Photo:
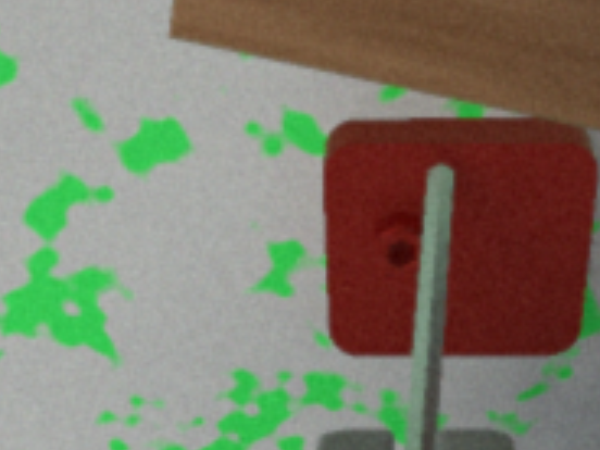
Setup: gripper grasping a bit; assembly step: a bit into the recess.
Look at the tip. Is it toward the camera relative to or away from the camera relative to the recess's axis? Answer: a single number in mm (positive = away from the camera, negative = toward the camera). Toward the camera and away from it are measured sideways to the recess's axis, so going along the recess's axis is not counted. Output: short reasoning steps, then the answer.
Tip at [440, 175], recess at [402, 255]
Gap along the axis ≈ 0.3 mm
Pushed straight in, it lands at [440, 174]
Its miss has a component of 78.4 px toward the camera
Scale that way ≈ 7.97 px/mm
Offset = 78.4 / 7.97 = 9.8 mm
=> -9.8

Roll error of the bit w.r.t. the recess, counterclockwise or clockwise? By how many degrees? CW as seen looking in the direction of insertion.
Can't tell exactly from this view: somewhere between 13 degrees clockwise and 20 degrees counterclockwise. I'd look again from closer, or from another side.

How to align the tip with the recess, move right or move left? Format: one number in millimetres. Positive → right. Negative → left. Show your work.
Tip at [440, 175], recess at [402, 255]
Gap along the axis ≈ 0.3 mm
Pushed straight in, it lands at [440, 174]
Its miss has a component of 41.7 px right
Scale that way ≈ 8.92 px/mm
Offset = 41.7 / 8.92 = 4.7 mm
=> -4.7

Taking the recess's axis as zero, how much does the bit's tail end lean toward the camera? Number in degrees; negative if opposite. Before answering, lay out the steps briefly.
Tip at [440, 175]
30 mm back along its center line: [428, 345]
If it were straight, that would be at [450, 330]
The difference has a component of 14.4 px away from the camera
At about 8.91 px/mm, that's 14.4 / 8.91 = 1.6 mm
Its tail end leans asin(1.6 / 30) = 3° that way, so its tip points toward the camera
=> -3

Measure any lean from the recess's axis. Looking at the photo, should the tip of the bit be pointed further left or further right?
It should be pointed further left.

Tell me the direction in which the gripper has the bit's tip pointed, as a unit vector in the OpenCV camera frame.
[0.07, -0.71, 0.70]
